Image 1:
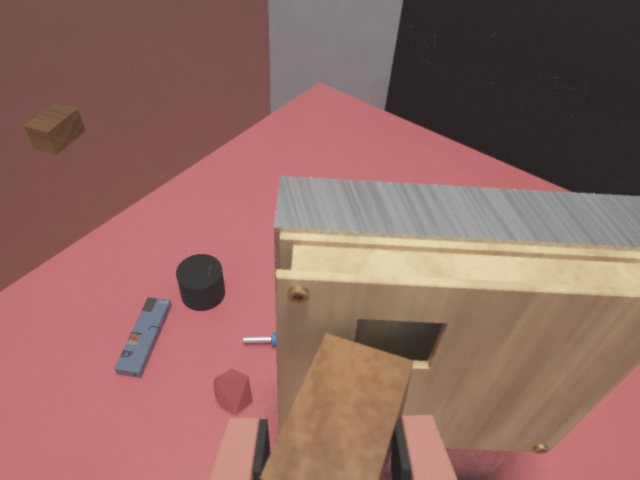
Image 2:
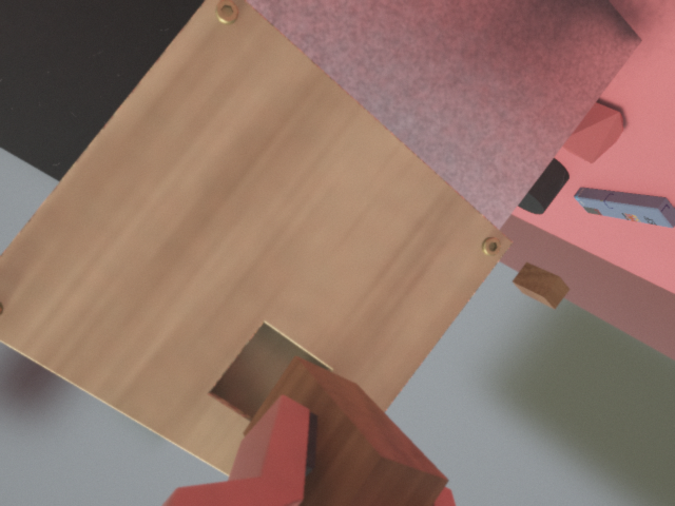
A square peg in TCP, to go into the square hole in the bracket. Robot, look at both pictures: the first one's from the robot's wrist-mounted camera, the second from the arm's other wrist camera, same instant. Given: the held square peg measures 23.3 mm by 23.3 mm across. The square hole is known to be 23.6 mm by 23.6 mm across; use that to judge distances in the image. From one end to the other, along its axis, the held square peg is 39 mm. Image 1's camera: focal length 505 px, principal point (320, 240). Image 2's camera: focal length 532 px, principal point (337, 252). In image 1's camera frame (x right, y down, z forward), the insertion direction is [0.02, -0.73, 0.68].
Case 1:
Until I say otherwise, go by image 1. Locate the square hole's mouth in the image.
(395, 345)
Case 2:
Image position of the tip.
(366, 370)
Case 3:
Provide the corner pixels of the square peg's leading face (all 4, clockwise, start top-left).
(325, 333), (413, 360), (404, 405), (326, 378)
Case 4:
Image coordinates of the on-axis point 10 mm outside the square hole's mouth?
(398, 378)
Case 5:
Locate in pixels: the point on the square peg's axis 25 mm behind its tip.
(334, 458)
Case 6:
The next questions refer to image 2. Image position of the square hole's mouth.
(271, 381)
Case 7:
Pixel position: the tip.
(302, 407)
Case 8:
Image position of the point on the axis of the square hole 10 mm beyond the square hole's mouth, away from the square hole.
(276, 396)
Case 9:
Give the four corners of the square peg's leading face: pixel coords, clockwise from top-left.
(295, 355), (356, 383), (309, 454), (242, 433)
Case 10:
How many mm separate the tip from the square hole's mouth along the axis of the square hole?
8 mm
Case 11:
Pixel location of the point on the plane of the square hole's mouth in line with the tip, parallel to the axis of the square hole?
(297, 395)
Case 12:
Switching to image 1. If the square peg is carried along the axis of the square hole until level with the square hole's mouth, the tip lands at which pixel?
(365, 345)
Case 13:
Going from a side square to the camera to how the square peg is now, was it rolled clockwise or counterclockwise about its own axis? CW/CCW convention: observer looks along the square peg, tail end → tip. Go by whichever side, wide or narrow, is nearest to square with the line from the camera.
Counterclockwise
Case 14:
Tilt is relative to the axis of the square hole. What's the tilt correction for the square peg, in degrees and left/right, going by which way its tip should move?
20° left
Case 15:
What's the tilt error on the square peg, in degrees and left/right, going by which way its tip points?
20° right
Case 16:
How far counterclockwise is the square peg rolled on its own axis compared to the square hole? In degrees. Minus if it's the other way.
5
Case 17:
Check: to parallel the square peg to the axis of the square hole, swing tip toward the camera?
Yes
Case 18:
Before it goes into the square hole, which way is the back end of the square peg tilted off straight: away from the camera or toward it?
The back end is tilted 4° toward the camera.
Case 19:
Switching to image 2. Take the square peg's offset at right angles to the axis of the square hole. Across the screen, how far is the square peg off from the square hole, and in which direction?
5 mm to the right
